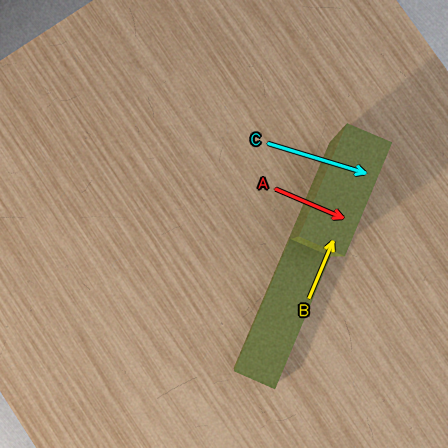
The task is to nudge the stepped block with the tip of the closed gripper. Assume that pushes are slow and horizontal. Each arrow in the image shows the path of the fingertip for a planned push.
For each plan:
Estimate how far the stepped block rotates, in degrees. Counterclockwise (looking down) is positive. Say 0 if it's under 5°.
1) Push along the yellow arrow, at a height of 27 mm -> 0
